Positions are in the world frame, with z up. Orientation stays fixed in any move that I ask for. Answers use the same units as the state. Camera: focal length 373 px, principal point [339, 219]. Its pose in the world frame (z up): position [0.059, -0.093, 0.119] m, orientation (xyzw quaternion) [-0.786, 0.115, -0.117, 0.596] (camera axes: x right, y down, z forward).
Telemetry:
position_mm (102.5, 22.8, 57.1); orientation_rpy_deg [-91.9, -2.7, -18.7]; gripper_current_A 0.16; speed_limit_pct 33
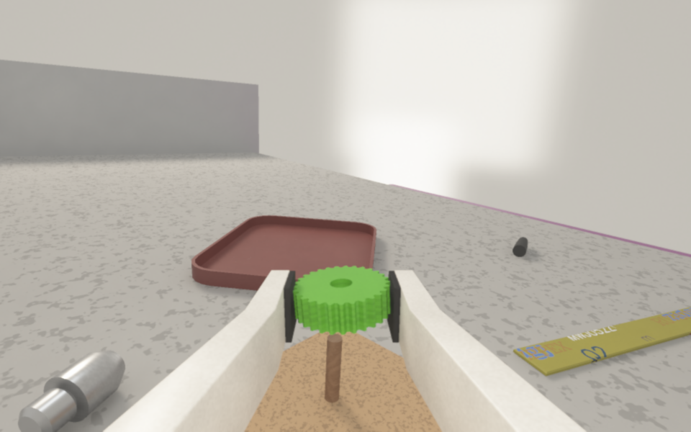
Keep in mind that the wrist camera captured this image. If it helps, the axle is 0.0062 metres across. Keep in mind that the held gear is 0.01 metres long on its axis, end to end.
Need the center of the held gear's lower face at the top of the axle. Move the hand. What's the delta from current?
(1.9, 12.4, -19.6)

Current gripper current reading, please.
0.16 A
